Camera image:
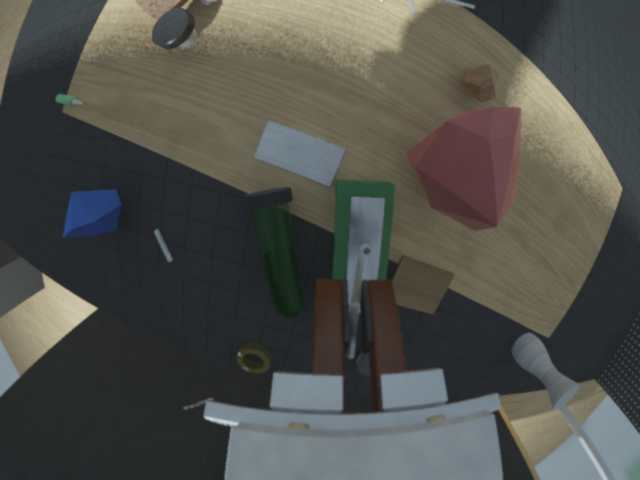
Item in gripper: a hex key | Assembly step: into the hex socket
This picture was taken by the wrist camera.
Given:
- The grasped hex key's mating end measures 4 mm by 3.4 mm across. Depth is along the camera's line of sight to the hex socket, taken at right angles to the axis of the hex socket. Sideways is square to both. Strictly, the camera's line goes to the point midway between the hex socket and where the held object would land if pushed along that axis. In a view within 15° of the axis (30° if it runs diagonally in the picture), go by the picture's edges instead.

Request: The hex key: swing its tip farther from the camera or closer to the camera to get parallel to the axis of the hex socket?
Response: Closer

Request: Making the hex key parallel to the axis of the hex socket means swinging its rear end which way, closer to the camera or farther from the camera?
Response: Farther

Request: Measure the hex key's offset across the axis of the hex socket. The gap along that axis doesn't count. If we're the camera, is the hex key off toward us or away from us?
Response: toward us

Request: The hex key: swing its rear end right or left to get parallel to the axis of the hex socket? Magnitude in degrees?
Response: Right, 7°

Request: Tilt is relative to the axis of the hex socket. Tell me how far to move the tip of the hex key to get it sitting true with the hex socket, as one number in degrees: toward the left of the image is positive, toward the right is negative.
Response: 7°

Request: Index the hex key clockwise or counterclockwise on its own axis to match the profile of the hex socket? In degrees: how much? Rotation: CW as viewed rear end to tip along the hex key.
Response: Can't tell exactly from this view: probably between 34° clockwise and 7° counterclockwise. A closer look or another angle would help.
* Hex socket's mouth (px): (366, 251)
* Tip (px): (361, 256)
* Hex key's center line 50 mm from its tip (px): (356, 294)
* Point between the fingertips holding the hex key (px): (353, 287)
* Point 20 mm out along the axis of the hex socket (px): (372, 263)
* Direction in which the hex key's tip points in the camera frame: [0.19, -0.24, 0.95]
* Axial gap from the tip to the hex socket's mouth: 14 mm
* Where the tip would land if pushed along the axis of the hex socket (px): (358, 248)
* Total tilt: 10°
